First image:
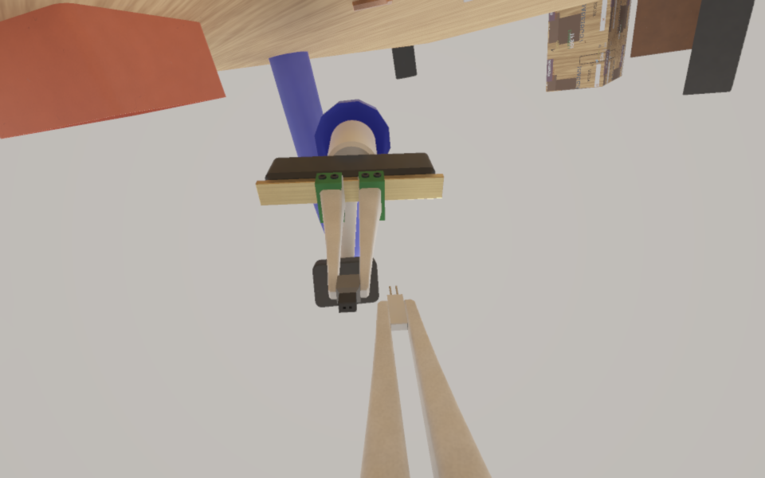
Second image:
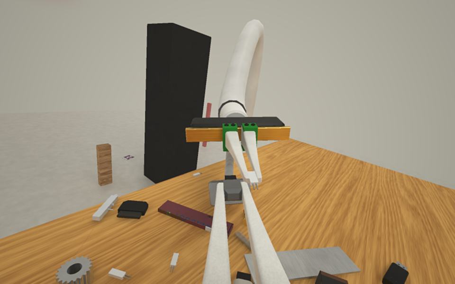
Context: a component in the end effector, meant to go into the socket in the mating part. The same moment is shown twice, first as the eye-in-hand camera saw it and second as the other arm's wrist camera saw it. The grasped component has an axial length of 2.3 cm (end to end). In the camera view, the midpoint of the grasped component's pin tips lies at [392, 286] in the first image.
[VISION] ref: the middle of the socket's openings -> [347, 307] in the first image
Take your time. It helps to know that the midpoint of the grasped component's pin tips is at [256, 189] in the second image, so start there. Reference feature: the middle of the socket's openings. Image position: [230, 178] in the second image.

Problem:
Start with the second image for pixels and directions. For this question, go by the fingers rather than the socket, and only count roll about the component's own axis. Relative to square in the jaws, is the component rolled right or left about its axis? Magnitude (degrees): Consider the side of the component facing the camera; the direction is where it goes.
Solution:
Unclear from this view: somewhere between 16 degrees left and 19 degrees right. A closer look or another angle would help.
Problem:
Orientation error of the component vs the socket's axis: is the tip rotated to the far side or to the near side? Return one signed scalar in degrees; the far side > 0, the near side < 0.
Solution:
7
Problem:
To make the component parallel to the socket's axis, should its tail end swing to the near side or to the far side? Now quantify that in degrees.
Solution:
7 degrees to the far side
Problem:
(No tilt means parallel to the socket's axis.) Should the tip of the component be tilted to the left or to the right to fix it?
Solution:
The tip should be tilted to the right.
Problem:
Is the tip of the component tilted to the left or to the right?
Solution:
The tip is tilted to the left.
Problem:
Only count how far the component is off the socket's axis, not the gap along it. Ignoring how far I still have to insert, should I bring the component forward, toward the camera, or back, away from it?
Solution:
I should bring it forward.
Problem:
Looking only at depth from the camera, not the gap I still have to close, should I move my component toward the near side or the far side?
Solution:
Toward the near side.
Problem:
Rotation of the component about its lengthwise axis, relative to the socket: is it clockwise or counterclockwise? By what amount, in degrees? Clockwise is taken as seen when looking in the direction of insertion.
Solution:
Unclear from this view: somewhere between 20 degrees clockwise and 15 degrees counterclockwise. I'd look again from closer, or from another side.
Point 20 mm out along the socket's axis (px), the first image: [345, 338]
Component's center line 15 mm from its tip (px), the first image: [396, 311]
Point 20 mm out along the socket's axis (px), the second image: [228, 167]
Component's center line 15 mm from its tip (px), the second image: [252, 178]
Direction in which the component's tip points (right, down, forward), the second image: [0.06, 0.39, -0.92]
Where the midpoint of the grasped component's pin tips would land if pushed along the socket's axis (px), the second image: [257, 191]
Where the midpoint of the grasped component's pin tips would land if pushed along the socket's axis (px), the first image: [392, 282]
